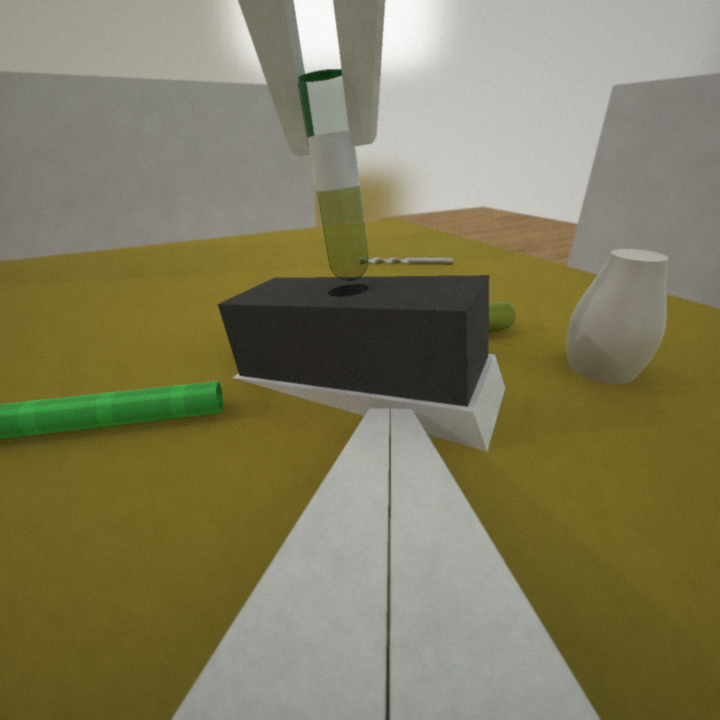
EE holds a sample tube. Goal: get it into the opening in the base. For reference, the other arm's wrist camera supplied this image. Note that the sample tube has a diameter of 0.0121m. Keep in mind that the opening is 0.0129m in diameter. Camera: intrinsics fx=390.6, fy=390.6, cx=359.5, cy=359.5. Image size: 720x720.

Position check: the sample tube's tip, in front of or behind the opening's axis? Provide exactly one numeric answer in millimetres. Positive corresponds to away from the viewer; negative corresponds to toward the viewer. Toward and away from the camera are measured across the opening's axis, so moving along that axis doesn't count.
1
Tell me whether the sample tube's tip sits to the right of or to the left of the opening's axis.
Right
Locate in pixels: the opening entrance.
(348, 290)
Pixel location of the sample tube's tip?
(351, 279)
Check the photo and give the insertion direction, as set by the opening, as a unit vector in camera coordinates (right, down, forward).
[0.13, 0.89, 0.43]
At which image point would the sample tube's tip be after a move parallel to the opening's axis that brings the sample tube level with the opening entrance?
(352, 288)
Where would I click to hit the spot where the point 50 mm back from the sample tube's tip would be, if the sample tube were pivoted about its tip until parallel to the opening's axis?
(323, 85)
